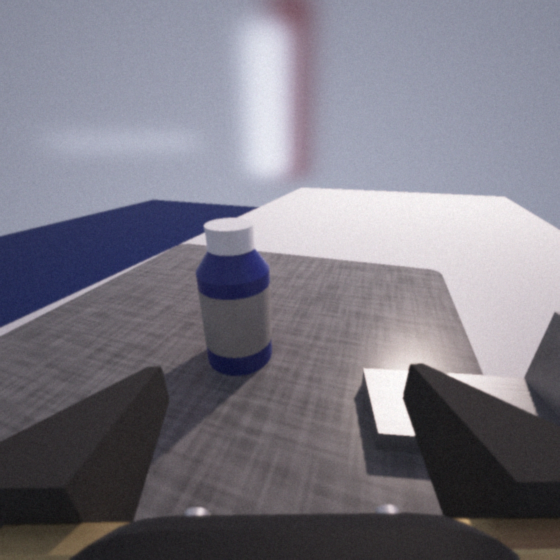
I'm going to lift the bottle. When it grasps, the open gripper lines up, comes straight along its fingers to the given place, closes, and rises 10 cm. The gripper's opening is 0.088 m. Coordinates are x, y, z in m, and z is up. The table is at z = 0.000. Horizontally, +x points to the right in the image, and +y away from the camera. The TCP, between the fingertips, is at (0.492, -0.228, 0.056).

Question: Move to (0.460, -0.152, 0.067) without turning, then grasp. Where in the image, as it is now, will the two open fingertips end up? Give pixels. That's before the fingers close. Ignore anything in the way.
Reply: (154, 271) and (303, 269)

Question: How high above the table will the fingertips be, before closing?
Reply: 0.067 m

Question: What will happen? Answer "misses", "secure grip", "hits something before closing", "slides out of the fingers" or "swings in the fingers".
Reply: secure grip

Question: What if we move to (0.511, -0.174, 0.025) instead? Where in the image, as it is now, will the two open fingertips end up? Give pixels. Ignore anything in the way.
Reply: (241, 352) and (392, 350)

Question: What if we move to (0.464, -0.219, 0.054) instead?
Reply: (106, 369) and (327, 366)

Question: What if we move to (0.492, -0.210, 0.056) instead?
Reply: (182, 351) and (390, 348)

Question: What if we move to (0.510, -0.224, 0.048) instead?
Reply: (221, 388) and (445, 386)

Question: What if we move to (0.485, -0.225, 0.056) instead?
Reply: (152, 377) and (385, 374)

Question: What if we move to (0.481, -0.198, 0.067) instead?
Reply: (161, 313) and (359, 310)

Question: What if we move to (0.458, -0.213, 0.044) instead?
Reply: (106, 376) and (309, 374)

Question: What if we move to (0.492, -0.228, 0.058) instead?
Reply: (165, 379) and (405, 376)
